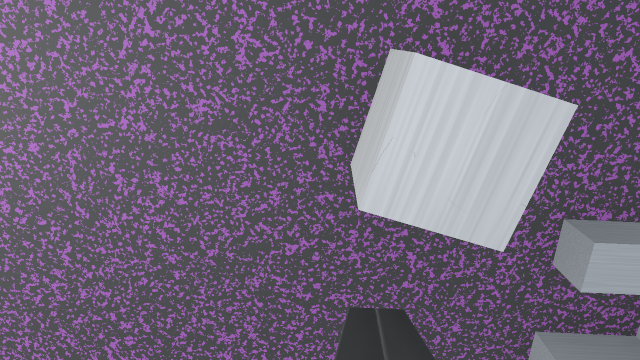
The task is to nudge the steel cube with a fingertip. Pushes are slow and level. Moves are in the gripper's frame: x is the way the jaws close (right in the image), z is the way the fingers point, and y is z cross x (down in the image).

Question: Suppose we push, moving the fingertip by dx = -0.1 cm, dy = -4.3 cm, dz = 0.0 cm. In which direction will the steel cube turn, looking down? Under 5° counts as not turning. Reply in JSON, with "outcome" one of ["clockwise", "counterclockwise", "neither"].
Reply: {"outcome": "clockwise"}

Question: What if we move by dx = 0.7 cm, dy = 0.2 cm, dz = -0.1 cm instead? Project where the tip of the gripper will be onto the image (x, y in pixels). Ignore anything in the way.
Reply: [402, 332]
